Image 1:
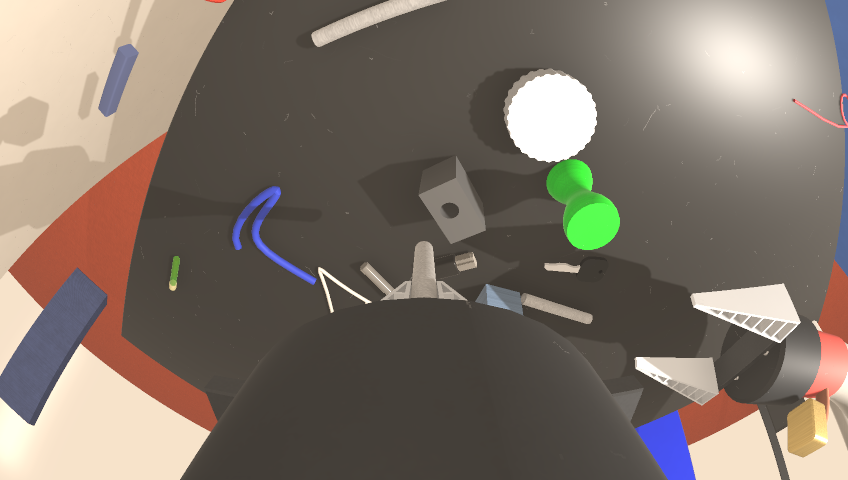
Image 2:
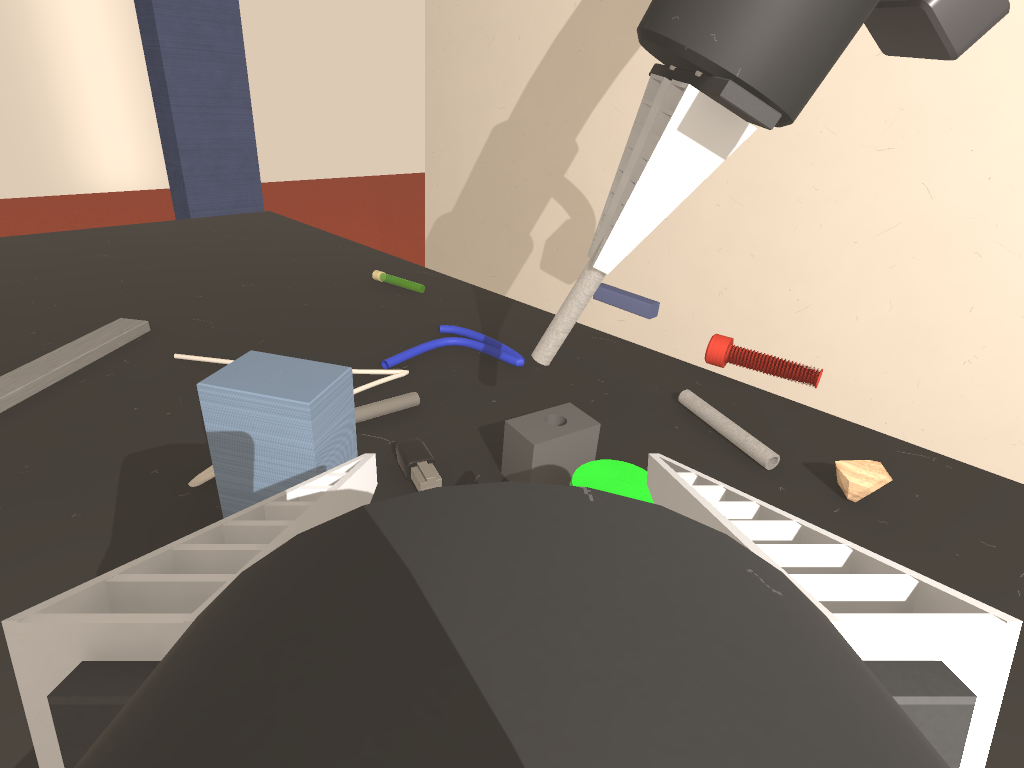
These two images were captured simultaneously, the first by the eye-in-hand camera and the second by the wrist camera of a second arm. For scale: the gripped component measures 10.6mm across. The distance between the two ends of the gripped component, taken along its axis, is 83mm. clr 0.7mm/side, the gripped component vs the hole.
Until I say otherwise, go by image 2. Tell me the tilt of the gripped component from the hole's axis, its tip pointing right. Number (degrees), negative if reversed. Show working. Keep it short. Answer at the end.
Tip at [540, 359]
50 mm back along its center line: [590, 278]
If it were straight, that would be at [549, 265]
The difference has a component of 42.0 px right
At about 2.06 px/mm, that's 42.0 / 2.06 = 20.4 mm
Its back end leans asin(20.4 / 50) = 24° that way, so its tip points left
Answer: -24

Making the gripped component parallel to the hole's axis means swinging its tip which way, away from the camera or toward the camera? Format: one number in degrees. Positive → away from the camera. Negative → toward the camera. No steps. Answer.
0

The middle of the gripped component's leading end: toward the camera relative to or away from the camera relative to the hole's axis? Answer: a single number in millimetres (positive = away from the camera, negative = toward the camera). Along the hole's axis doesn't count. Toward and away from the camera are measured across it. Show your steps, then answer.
Image 2: tip at [540, 359], hole at [555, 420]
Image 1: tip at [423, 249], hole at [449, 210]
Let g be the gap along the axis, d the offset away from image 2's camera, and s the offset to the right in image 2
s ≈ -11.6 mm
In image 2 it looks 30.7 mm out along the axis: 0.86 g + 0.5 d + 0.01 s = 30.7
In image 1 it looks -14.1 mm across the axis (right is positive): -0.98 d + 0.18 s = -14.1
Solving: g = 28.7 mm, d = 12.3 mm
Answer: 12.3
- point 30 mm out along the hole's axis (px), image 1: [448, 240]
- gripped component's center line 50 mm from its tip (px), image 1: [423, 281]
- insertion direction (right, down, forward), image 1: [0.08, -0.62, 0.78]
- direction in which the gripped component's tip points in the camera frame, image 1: [0.00, -0.25, 0.97]
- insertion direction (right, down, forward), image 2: [-0.07, 0.89, 0.46]
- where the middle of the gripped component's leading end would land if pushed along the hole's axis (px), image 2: [535, 406]
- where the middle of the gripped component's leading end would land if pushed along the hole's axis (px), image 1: [427, 221]

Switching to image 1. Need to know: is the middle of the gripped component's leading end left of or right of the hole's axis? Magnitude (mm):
left, 13.6 mm

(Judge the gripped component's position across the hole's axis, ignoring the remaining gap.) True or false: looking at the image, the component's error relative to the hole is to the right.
False
